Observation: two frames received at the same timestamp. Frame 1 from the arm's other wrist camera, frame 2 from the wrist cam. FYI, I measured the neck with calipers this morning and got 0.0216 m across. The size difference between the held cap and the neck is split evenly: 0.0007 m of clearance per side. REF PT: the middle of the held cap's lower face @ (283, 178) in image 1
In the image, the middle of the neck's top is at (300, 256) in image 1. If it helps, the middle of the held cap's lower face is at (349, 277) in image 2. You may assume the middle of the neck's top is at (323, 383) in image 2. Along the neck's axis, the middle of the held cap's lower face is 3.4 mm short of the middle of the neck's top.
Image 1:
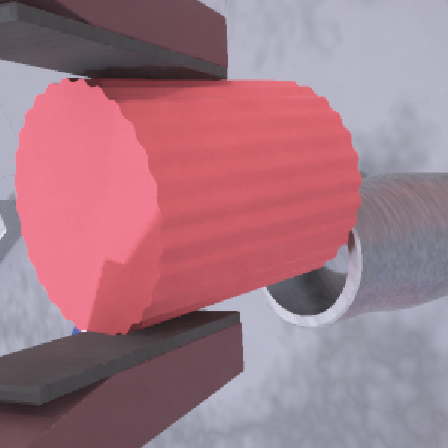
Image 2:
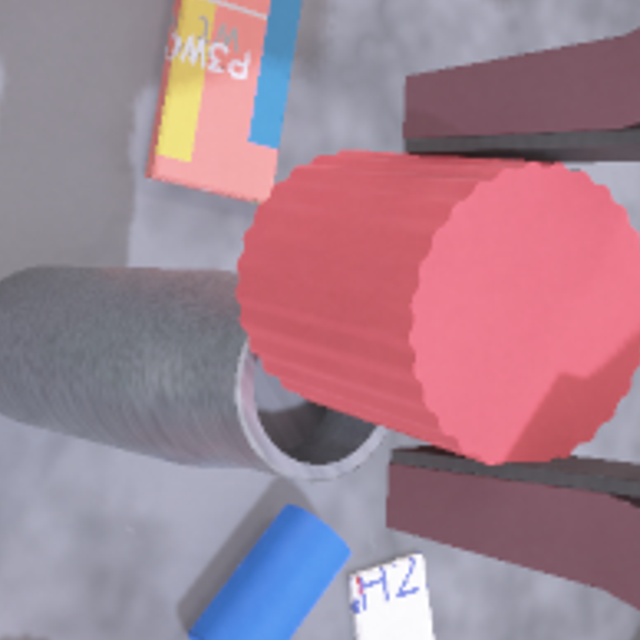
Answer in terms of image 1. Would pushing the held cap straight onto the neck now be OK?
Not yet. Swing the held cap's back end 5° up in the image and 2° towards the camera, pivoting on its leading end. Shift the held cap 11.6 mm down in the image and 1.1 mm away from the camera. Then guide it straight on.
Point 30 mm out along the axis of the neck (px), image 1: (127, 286)
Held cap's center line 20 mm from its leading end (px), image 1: (169, 196)
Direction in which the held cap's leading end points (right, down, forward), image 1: [0.61, -0.15, 0.78]
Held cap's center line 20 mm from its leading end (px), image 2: (459, 300)
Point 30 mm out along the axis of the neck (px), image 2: (503, 408)
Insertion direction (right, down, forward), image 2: [-0.56, 0.01, 0.83]
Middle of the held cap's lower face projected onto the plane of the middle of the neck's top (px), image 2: (331, 277)
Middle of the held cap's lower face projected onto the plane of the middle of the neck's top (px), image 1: (299, 178)
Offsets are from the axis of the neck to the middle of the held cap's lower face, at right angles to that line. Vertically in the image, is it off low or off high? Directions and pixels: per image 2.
High
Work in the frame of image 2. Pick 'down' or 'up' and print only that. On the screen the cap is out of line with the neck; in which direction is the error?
up
